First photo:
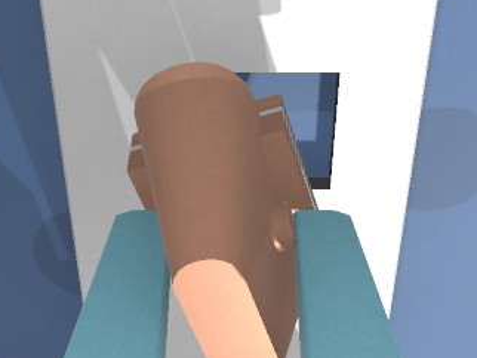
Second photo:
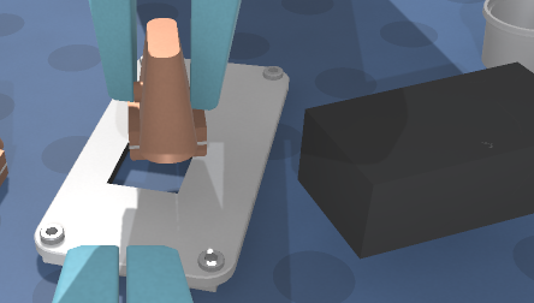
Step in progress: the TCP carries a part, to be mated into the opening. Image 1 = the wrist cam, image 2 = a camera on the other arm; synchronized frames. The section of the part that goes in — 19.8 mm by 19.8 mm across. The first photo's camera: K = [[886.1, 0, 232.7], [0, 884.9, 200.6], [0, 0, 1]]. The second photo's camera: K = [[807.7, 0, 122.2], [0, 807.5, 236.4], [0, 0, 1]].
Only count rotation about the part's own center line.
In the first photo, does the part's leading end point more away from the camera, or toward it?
away

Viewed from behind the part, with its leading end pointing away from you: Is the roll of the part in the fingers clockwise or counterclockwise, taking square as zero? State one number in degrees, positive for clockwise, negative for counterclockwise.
-18

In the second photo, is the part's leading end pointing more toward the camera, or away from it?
away
